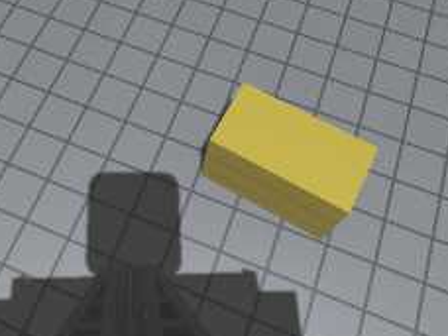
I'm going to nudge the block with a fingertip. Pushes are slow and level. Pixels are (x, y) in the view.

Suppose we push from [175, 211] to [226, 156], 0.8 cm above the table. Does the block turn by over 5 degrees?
Yes.
